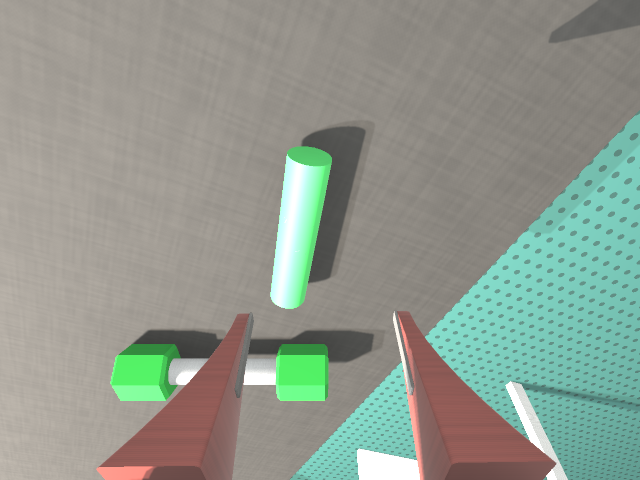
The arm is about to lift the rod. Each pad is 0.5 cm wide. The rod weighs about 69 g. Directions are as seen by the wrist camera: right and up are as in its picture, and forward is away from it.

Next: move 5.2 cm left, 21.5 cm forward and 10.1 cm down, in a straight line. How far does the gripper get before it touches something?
About 22.2 cm

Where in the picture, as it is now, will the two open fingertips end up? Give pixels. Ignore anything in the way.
(240, 375) and (293, 374)

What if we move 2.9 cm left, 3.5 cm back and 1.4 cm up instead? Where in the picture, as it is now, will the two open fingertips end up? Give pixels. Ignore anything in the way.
(118, 290) and (309, 288)

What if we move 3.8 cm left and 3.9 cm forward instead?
(186, 298) and (293, 297)

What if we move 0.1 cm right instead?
(255, 316) and (395, 314)

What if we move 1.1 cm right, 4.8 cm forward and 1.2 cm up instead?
(294, 272) and (396, 270)

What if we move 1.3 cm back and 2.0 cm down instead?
(246, 386) and (401, 384)

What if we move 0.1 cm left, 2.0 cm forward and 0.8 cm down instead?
(260, 326) and (381, 324)

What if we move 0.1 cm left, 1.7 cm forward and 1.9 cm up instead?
(259, 260) and (383, 258)
